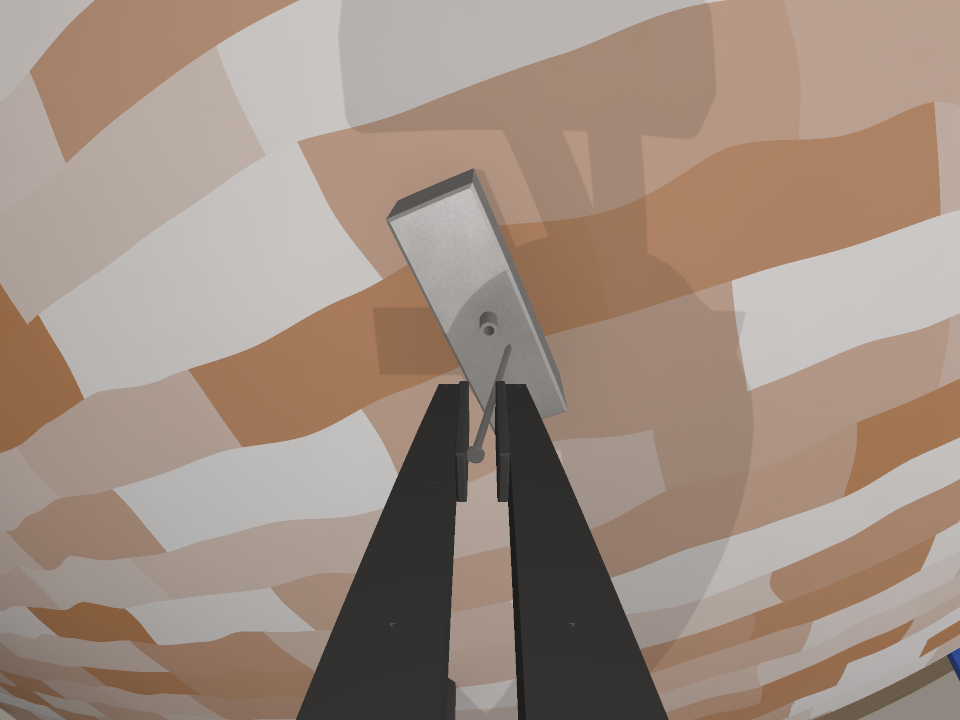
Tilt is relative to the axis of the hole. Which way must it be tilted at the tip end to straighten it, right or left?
left

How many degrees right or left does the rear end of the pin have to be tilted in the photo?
11° right.

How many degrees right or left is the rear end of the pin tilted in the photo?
11° left.

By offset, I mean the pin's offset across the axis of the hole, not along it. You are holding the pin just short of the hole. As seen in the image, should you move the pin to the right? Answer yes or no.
No
